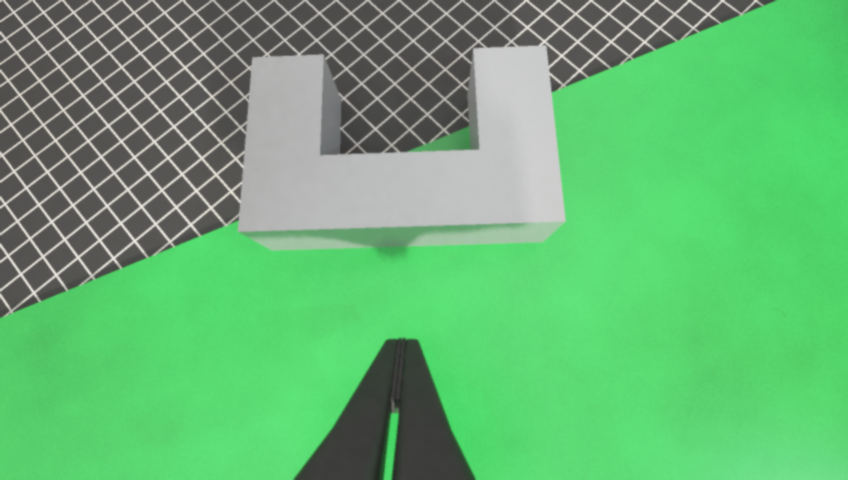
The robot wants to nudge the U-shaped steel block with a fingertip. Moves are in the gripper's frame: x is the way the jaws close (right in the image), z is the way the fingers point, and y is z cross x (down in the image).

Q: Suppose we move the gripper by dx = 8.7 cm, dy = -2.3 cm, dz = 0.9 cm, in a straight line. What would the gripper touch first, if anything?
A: Nothing

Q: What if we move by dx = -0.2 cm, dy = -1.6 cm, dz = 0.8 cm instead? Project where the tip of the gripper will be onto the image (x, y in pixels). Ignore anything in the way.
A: (394, 284)

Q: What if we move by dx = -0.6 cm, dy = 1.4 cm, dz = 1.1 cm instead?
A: (387, 358)

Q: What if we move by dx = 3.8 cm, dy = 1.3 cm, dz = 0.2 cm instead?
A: (524, 372)

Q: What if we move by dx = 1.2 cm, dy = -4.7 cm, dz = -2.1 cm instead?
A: (446, 214)
